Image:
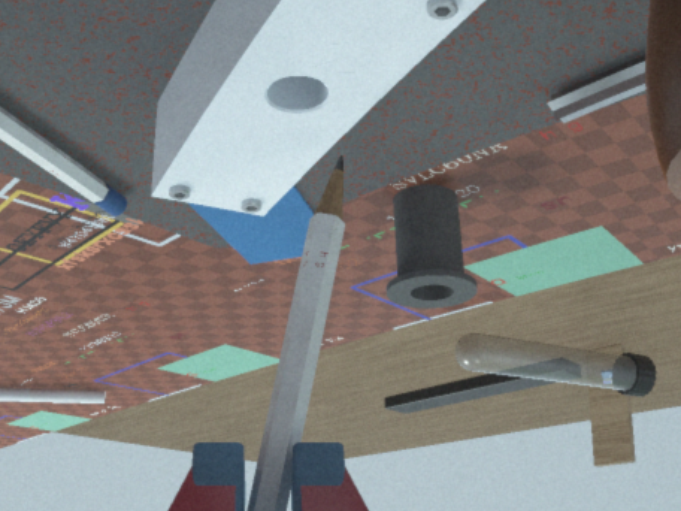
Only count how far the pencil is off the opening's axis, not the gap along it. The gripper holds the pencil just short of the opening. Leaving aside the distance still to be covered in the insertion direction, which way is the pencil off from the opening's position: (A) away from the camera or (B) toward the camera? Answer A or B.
A

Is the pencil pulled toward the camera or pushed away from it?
pushed

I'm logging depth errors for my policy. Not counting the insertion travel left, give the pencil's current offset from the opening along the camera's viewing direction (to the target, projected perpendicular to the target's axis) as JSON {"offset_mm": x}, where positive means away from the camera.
{"offset_mm": 14.7}

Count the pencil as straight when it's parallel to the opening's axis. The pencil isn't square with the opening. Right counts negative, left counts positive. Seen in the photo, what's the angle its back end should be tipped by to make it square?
-12°

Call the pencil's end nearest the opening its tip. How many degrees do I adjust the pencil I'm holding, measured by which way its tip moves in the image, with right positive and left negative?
-12°

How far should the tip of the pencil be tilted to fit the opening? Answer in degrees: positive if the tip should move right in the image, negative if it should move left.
-12°

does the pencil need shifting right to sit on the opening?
no

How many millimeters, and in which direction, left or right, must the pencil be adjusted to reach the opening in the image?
8.2 mm, left
